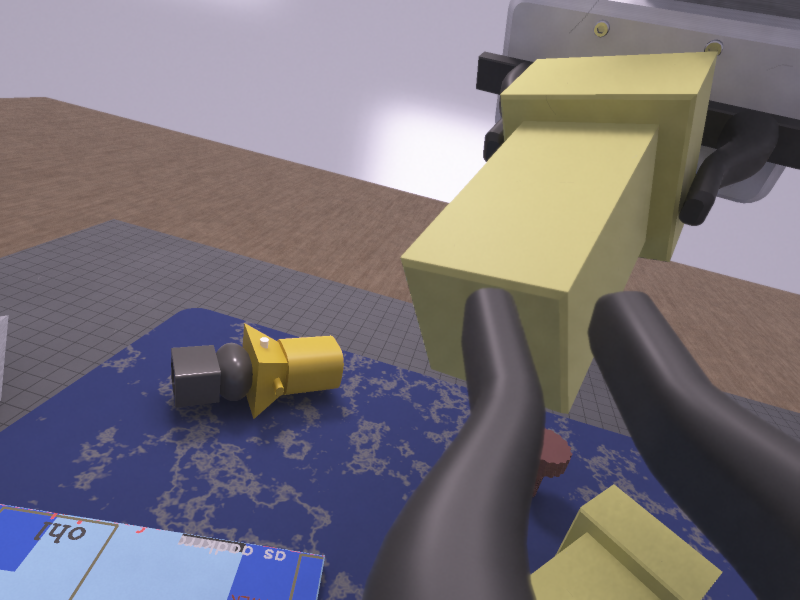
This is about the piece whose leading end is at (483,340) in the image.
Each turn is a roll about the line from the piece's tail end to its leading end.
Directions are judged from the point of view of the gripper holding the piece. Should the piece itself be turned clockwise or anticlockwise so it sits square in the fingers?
Anticlockwise
